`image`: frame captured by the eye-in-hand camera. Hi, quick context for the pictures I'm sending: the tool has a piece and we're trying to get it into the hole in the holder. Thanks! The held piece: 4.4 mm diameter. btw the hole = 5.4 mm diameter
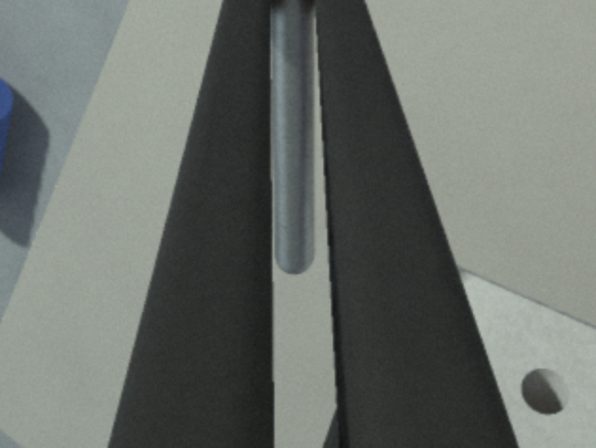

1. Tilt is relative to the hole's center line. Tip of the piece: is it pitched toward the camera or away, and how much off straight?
Toward, 19.2°
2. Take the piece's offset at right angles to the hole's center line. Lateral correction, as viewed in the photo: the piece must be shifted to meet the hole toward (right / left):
Right
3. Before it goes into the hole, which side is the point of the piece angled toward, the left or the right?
It's angled toward the right.
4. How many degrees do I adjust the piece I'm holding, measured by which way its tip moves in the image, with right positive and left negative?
-6.7°
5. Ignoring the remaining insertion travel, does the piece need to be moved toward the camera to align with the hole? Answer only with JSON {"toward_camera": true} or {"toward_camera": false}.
{"toward_camera": true}
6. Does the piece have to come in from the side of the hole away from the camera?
Yes
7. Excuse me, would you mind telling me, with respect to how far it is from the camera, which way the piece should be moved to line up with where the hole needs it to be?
Nearer the camera
